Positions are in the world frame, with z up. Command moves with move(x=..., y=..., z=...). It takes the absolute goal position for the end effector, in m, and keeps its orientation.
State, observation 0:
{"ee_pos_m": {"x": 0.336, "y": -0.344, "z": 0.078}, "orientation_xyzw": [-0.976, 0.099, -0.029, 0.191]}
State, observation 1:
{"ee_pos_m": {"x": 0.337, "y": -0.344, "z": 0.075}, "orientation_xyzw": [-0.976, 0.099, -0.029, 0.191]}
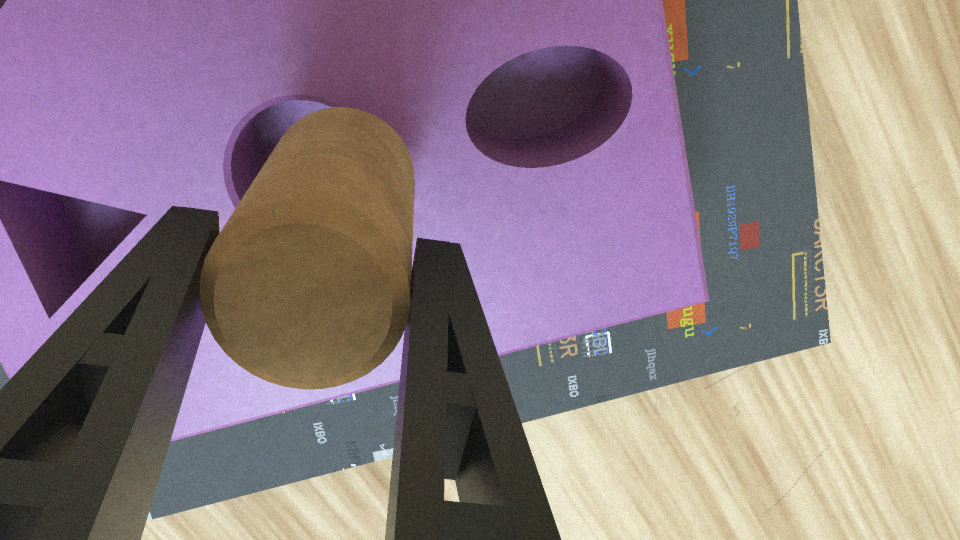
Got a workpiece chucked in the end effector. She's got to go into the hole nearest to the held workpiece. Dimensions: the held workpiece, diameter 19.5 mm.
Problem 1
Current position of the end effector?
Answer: {"x": 0.337, "y": -0.344, "z": 0.075}

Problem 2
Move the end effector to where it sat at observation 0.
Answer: move(x=0.336, y=-0.344, z=0.078)

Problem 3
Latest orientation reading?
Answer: [-0.976, 0.099, -0.029, 0.191]
